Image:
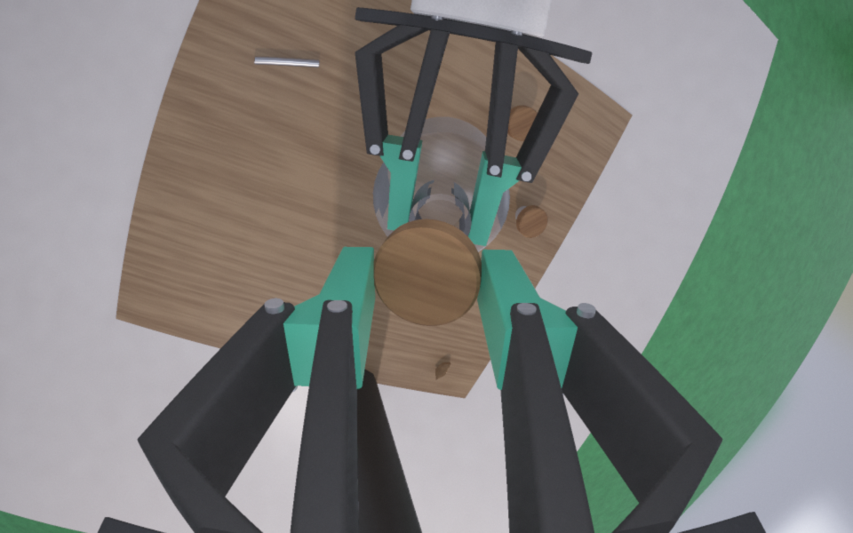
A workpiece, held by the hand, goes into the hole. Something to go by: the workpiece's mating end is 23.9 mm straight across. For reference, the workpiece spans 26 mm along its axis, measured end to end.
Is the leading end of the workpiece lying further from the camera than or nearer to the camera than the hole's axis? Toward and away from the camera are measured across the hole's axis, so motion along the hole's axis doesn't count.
Nearer

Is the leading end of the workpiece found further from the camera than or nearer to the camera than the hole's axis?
Nearer

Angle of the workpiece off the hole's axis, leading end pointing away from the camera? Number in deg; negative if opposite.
1

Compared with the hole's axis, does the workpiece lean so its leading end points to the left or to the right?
Right

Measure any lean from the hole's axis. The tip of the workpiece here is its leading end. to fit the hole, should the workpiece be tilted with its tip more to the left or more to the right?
left

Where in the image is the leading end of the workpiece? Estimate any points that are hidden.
x=437, y=248

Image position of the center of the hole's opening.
x=439, y=223

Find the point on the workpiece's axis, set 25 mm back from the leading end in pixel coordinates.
x=424, y=280

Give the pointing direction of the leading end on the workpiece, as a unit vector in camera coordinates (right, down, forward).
[0.18, -0.42, 0.89]

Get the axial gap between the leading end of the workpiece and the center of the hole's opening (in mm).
56 mm

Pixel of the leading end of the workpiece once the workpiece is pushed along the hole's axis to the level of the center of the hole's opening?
x=440, y=199
